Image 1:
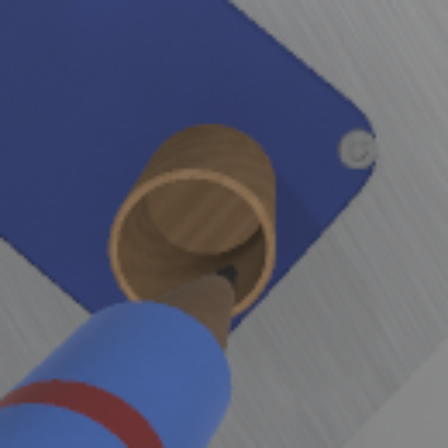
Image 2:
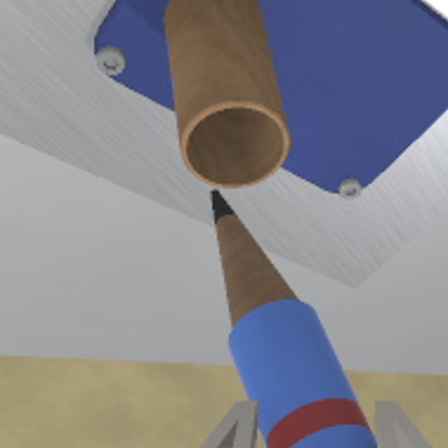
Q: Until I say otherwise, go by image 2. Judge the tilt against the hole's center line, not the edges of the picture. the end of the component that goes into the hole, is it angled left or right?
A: left
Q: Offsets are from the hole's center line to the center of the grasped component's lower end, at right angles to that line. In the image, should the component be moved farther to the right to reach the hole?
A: Yes
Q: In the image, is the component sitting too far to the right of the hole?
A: No
